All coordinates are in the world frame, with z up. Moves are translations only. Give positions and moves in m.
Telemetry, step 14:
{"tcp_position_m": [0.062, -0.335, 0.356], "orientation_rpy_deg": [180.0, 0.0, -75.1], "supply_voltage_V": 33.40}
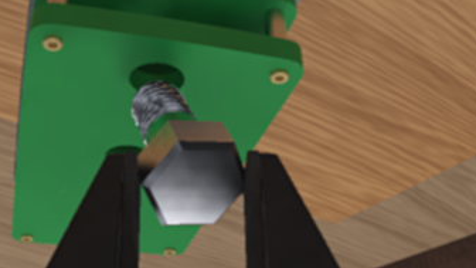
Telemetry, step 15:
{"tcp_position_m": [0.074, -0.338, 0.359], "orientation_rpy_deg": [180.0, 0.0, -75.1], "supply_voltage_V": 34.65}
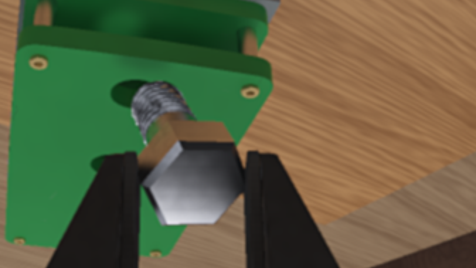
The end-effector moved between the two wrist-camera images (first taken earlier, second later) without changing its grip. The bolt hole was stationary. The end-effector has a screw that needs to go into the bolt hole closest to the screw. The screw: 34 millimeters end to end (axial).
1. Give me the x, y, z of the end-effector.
[0.074, -0.338, 0.359]
